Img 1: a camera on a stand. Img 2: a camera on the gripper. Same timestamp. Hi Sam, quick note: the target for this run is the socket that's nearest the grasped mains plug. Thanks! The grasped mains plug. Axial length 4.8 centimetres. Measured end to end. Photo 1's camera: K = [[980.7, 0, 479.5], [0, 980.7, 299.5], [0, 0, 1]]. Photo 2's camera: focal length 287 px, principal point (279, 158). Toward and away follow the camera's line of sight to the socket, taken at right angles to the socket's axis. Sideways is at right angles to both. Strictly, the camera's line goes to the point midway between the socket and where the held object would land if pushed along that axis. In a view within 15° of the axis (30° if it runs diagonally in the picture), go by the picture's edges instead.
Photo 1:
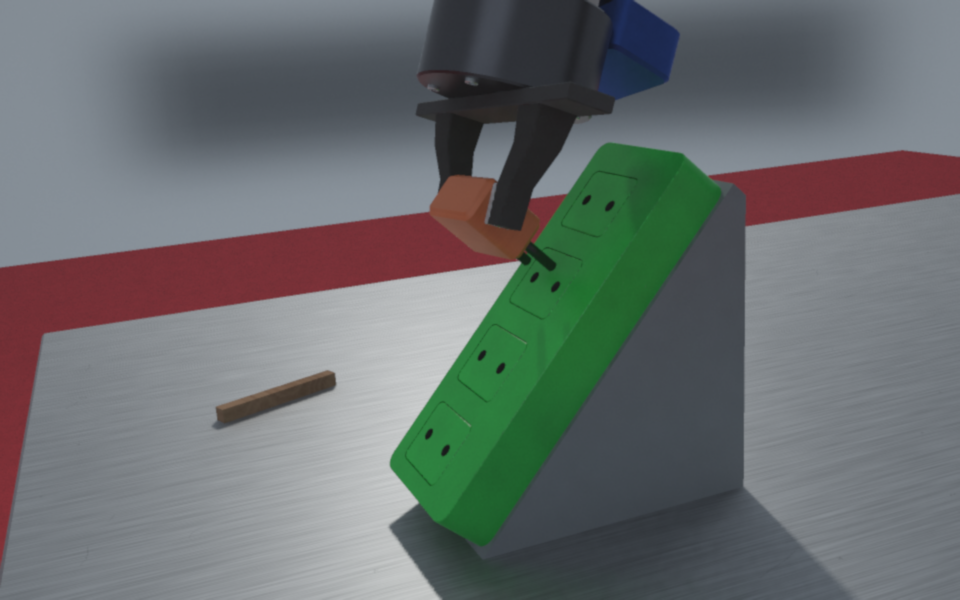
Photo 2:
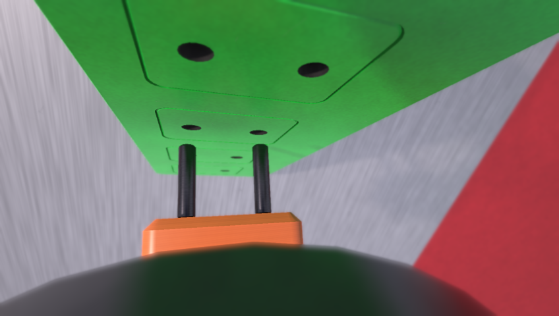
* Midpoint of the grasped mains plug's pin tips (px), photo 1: (540, 264)
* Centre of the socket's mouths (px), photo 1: (544, 282)
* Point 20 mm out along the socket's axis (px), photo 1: (509, 255)
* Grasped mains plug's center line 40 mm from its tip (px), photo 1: (472, 206)
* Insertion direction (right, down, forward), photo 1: [0.73, 0.52, 0.45]
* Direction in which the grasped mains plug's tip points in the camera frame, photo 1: [0.69, 0.55, 0.47]
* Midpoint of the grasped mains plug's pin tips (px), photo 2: (224, 145)
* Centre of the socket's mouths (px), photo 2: (226, 130)
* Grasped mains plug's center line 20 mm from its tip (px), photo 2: (226, 222)
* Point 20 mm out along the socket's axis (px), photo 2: (224, 200)
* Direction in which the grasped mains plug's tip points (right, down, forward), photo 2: [-0.06, -0.97, 0.22]
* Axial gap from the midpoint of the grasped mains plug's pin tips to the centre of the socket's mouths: 6 mm
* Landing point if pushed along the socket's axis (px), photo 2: (225, 125)
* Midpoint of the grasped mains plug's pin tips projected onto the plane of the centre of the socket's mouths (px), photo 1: (550, 272)
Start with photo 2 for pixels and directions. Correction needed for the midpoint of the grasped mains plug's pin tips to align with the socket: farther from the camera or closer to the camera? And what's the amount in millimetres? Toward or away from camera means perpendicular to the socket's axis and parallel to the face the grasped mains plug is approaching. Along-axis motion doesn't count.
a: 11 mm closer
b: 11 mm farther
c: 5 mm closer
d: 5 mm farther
d
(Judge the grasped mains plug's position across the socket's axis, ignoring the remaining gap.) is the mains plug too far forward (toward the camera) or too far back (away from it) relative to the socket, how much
too far forward, 5 mm
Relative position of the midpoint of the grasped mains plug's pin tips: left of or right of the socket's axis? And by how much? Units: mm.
0 mm
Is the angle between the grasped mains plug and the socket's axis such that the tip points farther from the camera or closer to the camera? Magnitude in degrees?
Farther, 2°
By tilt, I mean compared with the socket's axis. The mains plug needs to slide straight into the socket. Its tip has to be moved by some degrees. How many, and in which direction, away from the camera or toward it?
2 degrees, toward the camera.
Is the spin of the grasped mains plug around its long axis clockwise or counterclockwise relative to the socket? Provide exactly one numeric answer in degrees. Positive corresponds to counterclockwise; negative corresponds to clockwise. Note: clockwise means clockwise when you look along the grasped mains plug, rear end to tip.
6
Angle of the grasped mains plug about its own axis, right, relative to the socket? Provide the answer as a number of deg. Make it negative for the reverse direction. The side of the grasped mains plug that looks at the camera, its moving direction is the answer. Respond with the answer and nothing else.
-6
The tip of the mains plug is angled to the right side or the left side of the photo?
It is angled to the left side.
